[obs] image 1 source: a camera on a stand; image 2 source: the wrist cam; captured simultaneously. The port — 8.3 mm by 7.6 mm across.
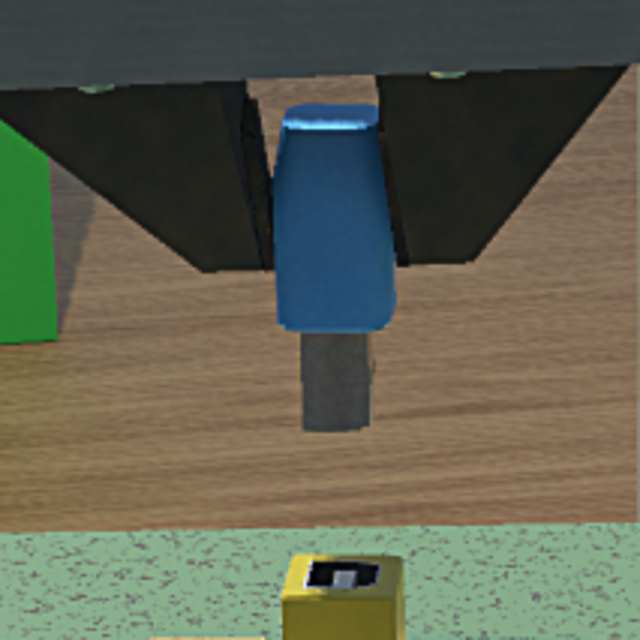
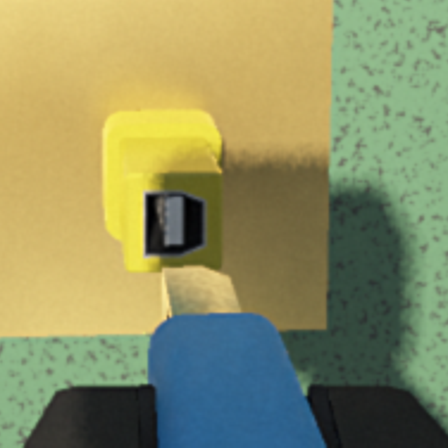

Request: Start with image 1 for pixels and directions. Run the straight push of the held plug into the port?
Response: Yes. It's lined up and straight, so guide it straight in.
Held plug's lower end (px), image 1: (339, 421)
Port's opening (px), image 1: (343, 574)
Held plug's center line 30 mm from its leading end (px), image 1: (332, 156)
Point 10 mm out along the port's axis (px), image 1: (340, 490)
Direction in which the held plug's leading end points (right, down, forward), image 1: [0.02, 0.92, 0.39]
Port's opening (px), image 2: (174, 223)
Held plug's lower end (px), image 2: (195, 301)
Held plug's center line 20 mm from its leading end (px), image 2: (229, 432)
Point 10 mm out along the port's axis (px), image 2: (184, 263)
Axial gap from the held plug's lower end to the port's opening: 18.1 mm
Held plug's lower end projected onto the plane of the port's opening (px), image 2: (174, 223)
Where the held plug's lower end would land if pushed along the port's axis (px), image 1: (343, 574)
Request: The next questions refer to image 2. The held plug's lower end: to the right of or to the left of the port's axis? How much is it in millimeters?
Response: Right, 0.1 mm
